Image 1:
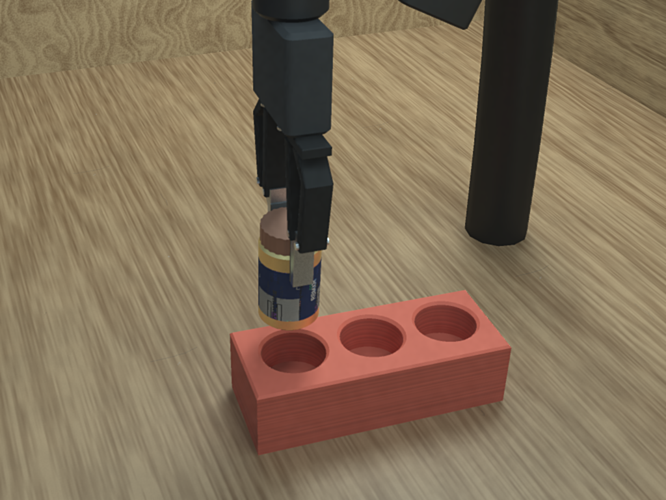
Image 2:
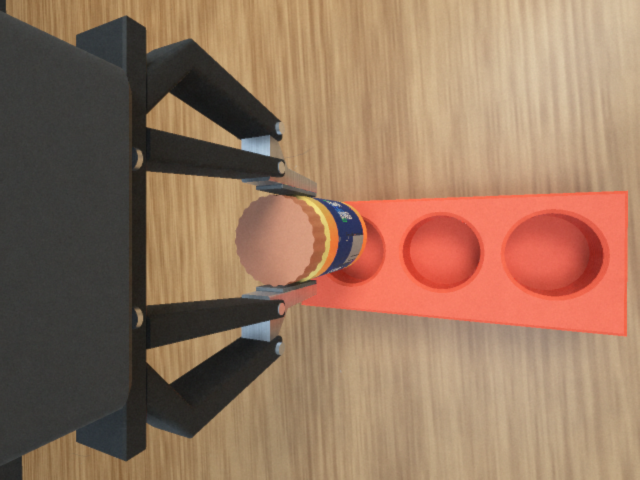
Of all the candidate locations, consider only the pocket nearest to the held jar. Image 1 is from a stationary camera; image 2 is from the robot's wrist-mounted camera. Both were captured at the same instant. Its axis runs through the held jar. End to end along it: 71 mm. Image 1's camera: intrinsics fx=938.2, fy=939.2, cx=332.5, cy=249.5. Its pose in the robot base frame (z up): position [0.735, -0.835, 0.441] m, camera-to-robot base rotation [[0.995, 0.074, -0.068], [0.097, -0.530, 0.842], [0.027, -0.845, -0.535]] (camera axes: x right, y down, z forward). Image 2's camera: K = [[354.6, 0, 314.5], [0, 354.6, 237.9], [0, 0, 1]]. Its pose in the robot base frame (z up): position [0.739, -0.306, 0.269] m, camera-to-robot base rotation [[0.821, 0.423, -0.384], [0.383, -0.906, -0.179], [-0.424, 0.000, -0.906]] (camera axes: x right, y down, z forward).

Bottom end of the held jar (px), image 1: (288, 313)
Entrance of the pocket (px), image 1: (293, 350)
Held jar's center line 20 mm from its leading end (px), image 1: (289, 288)
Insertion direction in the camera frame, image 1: [-0.03, 0.84, 0.53]
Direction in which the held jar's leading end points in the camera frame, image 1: [-0.05, 0.82, 0.56]
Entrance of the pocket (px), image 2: (349, 250)
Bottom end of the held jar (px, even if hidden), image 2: (335, 235)
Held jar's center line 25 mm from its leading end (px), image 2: (317, 236)
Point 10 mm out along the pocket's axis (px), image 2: (344, 250)
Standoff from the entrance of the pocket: 24 mm
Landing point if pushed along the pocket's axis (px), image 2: (348, 235)
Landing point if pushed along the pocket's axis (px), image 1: (288, 341)

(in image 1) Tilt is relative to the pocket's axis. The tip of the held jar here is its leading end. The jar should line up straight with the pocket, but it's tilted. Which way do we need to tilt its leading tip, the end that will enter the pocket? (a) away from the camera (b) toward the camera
b

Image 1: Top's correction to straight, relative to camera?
2.0° away from the camera.

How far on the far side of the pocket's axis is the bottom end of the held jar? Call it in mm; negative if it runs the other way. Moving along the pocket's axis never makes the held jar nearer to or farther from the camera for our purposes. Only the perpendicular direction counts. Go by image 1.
9
